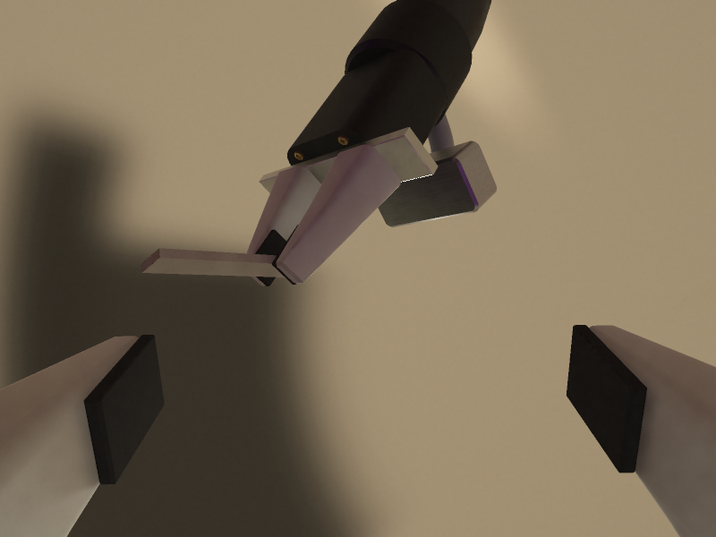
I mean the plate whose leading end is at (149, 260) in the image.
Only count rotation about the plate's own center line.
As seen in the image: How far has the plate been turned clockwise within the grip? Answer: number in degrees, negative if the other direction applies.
-14.6
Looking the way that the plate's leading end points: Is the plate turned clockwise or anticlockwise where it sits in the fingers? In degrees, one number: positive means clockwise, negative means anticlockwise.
+14.6
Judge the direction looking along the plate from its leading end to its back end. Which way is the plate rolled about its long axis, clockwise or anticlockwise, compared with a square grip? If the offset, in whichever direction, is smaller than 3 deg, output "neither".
Anticlockwise
